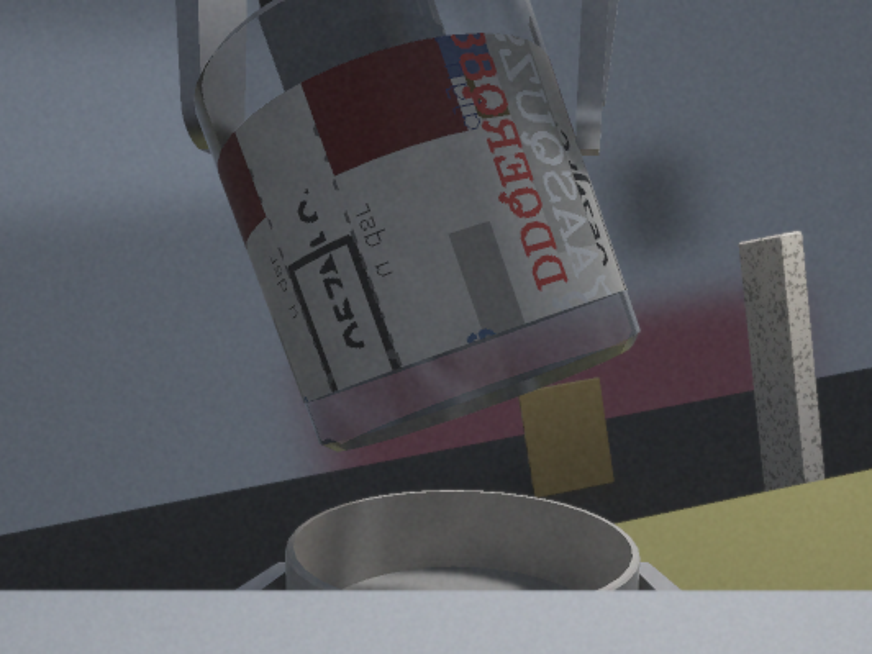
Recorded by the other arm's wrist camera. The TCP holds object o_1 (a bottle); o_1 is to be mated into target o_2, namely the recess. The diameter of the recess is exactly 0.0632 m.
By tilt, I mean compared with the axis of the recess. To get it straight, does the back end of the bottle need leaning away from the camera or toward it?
Toward the camera
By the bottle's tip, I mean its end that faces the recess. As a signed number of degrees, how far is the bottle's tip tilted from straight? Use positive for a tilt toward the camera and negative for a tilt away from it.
+3.6°
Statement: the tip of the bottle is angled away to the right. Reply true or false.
true
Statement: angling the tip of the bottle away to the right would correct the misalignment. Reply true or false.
false
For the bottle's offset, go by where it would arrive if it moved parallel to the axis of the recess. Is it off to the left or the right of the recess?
right
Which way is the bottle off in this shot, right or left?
It's off to the right.
